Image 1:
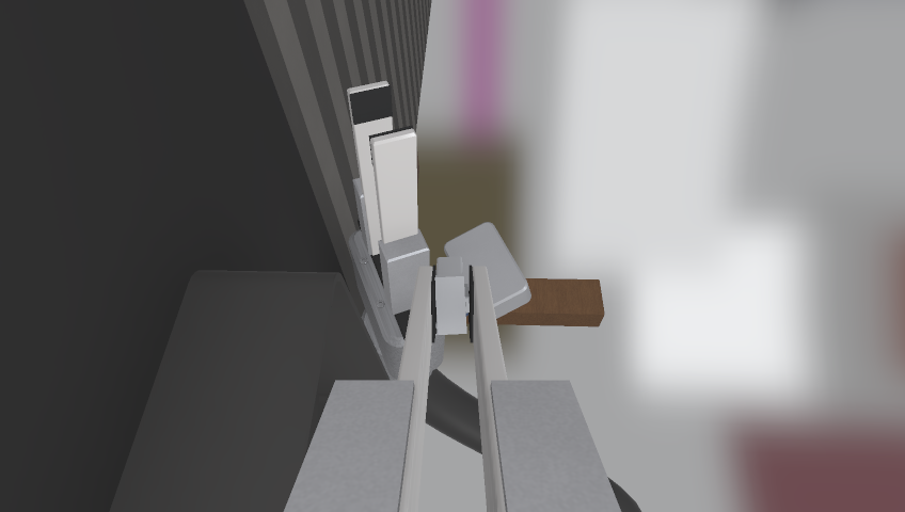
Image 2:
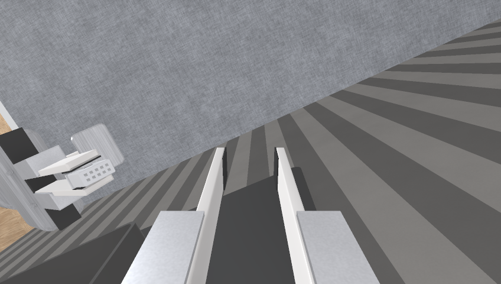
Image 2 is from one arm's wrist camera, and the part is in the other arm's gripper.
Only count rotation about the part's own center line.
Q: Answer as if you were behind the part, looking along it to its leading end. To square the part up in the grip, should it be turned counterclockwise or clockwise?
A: Clockwise
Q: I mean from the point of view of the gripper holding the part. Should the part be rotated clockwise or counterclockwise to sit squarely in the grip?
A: Clockwise
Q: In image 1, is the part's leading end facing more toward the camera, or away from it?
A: Away
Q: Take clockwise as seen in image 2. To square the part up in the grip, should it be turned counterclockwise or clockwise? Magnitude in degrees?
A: 3° counterclockwise
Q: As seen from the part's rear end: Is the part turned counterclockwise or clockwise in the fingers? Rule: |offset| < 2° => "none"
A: Counterclockwise
